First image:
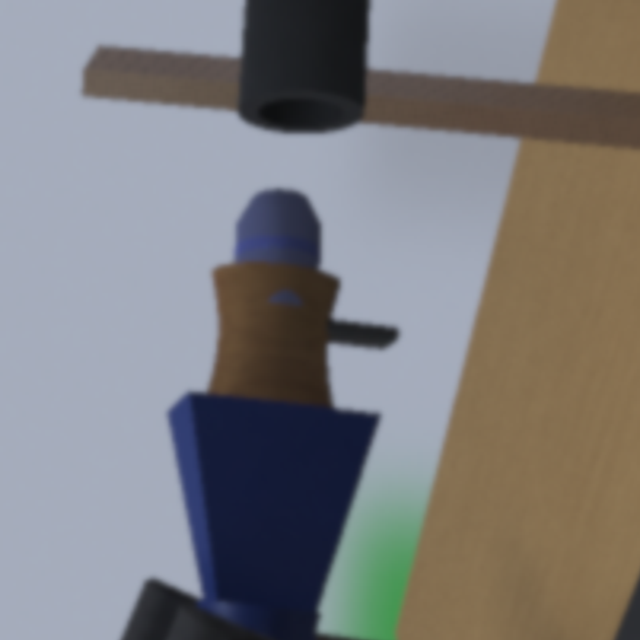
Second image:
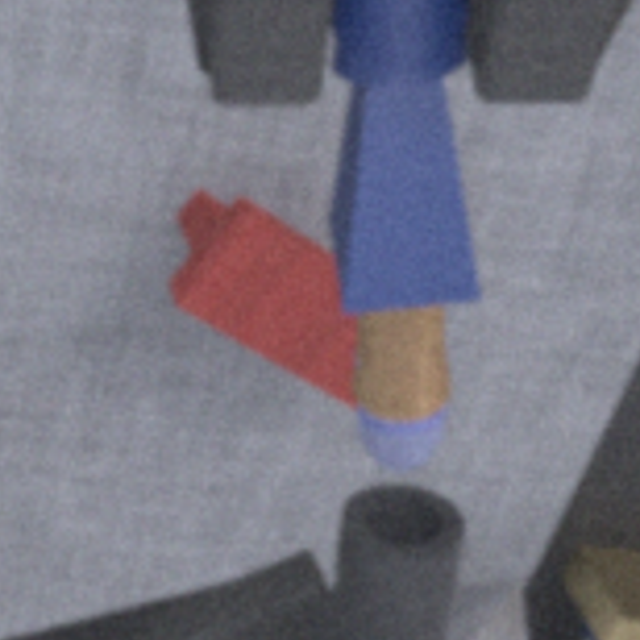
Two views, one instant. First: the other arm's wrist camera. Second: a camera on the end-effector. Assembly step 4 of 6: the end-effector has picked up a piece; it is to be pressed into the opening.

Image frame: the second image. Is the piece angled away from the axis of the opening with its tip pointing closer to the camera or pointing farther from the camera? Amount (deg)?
farther, 2°
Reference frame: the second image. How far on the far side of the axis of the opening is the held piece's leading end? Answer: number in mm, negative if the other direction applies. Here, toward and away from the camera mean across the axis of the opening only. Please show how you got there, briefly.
The second image: tip at (401, 454), opening at (402, 520)
The first image: tip at (280, 199), opening at (300, 113)
Let g be the gap along the axis, d the offset away from the second image's camera, and s the offset to the right in the second image
s ≈ -0.8 mm
In the second image it looks 5.2 mm out along the axis: 0.8 g + 0.6 d = 5.2
In the first image it looks -1.1 mm across the axis (right is positive): 0.9 d - 0.44 s = -1.1
Solving: g = 7.7 mm, d = -1.6 mm
Answer: -1.6
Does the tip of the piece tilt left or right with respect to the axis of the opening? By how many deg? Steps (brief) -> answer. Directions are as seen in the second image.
Tip at (401, 454)
30 mm back along its center line: (399, 81)
If it were straight, that would be at (453, 74)
The difference has a component of 52.2 px left
At about 15.68 px/mm, that's 52.2 / 15.68 = 3.3 mm
Its rear end leans asin(3.3 / 30) = 6° that way, so its tip points right
Answer: right, 6°
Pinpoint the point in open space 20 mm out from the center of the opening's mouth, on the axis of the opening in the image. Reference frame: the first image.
(285, 354)
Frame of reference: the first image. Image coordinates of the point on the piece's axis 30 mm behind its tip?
(260, 585)
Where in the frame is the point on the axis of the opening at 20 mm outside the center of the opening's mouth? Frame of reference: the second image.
(433, 306)
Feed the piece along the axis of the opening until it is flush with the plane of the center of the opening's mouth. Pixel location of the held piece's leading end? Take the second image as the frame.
(391, 531)
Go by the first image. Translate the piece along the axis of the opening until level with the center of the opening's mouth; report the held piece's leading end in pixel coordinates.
(286, 107)
